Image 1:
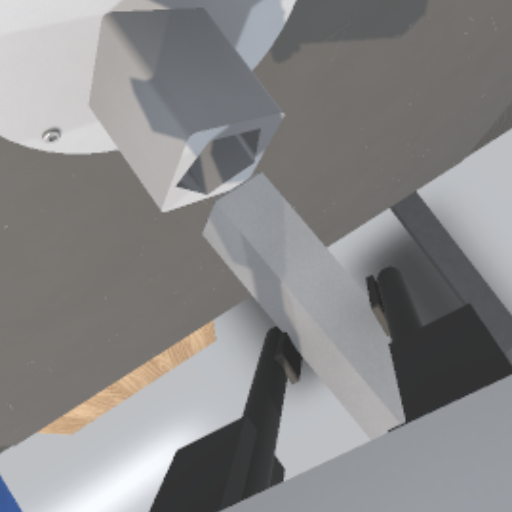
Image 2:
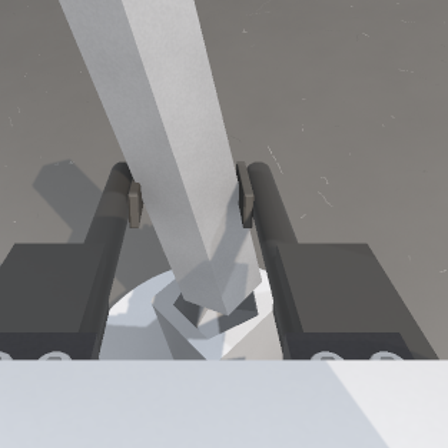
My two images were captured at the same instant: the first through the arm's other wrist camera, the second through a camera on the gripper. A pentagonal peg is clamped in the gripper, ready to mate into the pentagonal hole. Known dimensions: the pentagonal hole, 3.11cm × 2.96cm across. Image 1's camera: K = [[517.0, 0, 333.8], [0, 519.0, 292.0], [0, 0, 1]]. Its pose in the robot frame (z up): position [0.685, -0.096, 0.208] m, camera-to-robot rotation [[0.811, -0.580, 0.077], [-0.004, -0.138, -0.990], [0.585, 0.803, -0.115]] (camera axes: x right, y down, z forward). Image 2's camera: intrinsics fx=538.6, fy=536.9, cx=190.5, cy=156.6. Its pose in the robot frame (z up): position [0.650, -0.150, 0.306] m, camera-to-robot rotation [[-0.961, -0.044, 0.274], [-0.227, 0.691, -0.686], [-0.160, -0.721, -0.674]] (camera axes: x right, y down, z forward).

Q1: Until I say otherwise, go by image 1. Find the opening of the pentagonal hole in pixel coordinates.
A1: [222, 163]
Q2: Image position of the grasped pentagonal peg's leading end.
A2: [235, 202]
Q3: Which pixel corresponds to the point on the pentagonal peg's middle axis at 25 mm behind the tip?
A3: [288, 264]
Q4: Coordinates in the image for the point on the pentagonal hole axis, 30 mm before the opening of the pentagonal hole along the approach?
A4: [277, 240]
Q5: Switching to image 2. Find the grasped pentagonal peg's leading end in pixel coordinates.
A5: [221, 282]
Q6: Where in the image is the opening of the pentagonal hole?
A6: [217, 297]
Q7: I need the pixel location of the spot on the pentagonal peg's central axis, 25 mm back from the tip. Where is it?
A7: [206, 235]
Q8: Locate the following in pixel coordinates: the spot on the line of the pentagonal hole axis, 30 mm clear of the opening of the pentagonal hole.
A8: [205, 247]
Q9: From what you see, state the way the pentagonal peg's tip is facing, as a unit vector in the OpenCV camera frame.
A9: [0.23, 0.73, 0.64]
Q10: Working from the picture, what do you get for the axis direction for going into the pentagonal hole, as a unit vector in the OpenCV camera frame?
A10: [0.16, 0.72, 0.67]
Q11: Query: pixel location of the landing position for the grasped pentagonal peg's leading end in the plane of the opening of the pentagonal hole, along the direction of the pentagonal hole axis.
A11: [226, 303]
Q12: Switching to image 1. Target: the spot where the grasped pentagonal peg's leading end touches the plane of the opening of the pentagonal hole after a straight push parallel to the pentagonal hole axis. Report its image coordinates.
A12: [211, 167]
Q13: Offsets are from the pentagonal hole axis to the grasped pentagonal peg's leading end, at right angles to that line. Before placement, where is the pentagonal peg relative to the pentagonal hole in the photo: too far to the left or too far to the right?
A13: It's too far to the left.
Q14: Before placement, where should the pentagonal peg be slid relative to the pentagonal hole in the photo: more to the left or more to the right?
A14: It should be slid more to the right.
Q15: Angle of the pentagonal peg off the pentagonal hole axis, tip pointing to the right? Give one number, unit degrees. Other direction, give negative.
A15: -4
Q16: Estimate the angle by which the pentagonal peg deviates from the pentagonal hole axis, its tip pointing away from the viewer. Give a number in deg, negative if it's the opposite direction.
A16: -1
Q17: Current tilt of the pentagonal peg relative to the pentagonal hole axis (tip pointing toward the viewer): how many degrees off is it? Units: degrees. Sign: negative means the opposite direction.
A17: 1
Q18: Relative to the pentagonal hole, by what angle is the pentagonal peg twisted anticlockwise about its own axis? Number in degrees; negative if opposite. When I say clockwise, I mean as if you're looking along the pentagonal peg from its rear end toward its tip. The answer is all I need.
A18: 20
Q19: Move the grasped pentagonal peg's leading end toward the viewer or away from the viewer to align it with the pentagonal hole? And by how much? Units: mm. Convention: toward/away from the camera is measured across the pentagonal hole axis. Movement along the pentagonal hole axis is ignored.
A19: away, 2.0 mm
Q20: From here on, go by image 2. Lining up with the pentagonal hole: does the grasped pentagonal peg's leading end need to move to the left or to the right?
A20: left
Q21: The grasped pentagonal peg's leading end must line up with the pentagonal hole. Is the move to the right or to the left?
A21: left
